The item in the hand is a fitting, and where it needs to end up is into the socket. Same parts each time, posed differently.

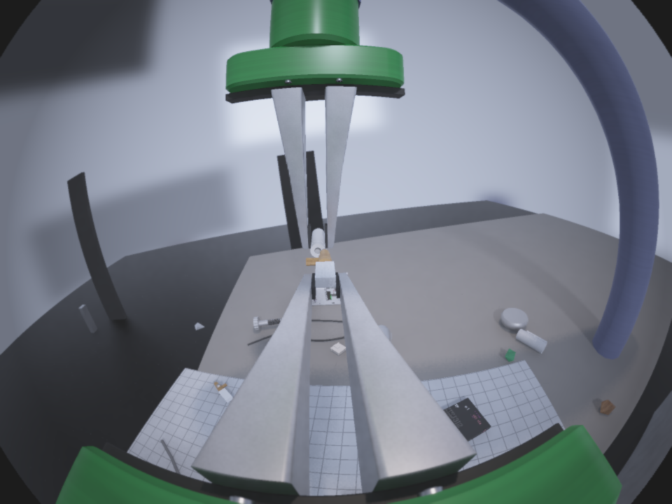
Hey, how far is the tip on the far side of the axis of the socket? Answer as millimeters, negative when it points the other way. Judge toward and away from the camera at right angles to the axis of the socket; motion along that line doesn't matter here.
0
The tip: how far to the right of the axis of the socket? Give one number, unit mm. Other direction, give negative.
+5
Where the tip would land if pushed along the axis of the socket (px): (324, 251)
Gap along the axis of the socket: 0 mm

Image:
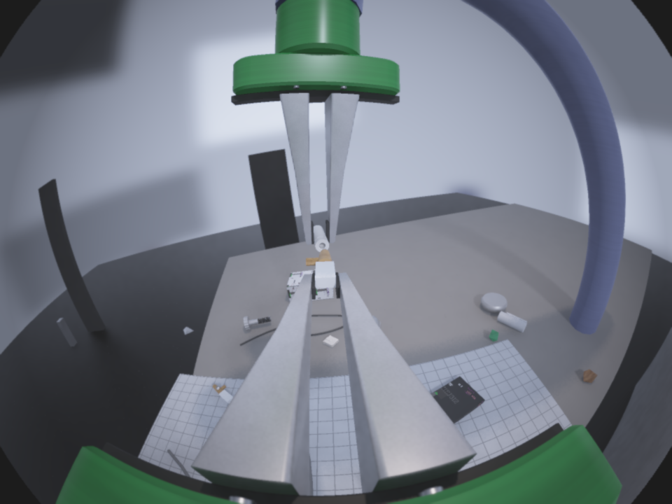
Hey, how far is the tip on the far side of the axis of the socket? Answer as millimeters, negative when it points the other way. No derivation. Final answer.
-1
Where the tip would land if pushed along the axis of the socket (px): (322, 244)
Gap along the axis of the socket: 14 mm
